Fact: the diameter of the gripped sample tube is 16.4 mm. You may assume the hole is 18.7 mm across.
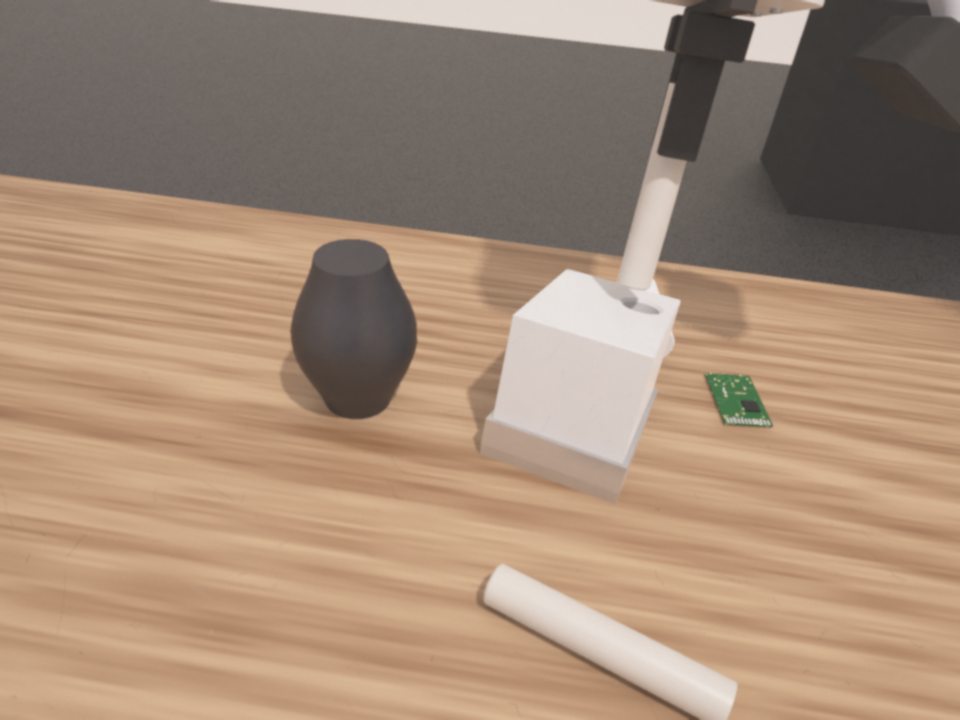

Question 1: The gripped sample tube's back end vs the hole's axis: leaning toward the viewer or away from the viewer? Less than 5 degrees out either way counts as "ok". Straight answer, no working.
ok
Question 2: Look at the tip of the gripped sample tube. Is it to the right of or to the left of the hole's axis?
Left
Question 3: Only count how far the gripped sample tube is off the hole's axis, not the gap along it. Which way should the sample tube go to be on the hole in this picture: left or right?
right
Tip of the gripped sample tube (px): (633, 285)
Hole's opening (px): (641, 305)
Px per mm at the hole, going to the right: 2.1
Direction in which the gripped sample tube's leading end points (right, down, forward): [-0.17, 0.90, 0.40]
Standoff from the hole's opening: 9 mm
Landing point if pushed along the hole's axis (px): (628, 302)
